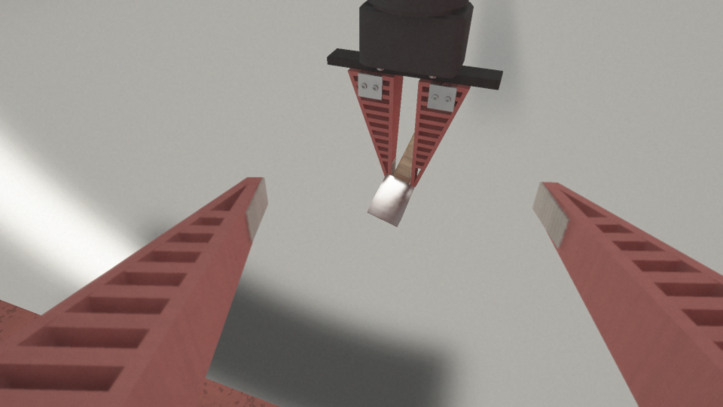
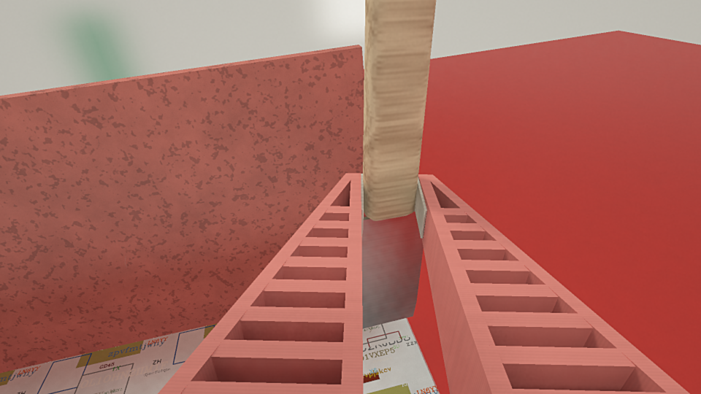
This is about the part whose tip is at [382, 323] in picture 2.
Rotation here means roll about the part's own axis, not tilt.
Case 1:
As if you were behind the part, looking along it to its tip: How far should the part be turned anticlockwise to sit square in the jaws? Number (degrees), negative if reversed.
-17
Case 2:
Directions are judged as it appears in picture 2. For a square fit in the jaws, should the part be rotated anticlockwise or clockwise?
Clockwise
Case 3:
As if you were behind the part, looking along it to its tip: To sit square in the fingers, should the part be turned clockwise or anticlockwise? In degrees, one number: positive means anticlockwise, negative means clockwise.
-17
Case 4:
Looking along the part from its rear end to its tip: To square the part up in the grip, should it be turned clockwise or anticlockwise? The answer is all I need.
Clockwise
